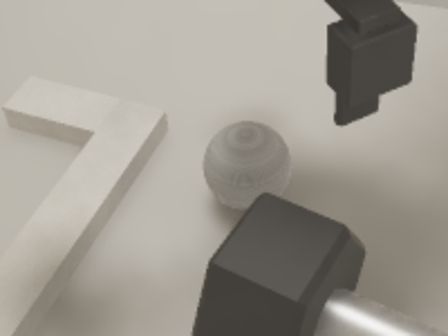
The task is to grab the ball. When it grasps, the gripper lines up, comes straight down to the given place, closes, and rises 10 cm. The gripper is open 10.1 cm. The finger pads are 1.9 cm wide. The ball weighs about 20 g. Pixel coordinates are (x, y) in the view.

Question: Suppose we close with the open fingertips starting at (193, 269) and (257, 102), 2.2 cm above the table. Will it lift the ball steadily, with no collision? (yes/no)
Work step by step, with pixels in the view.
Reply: Way in: clear.
The fingers overlap it by 1.8 cm from their tips.
Width at the pads: 3.9 cm
Once gripped, the pads press on it about 10° from head-on.
Weight: about 20 g
Center of mass: (247, 165), 0.6 cm horizontally from the middle of where it's gripped
The pads can hold that.
Answer: yes
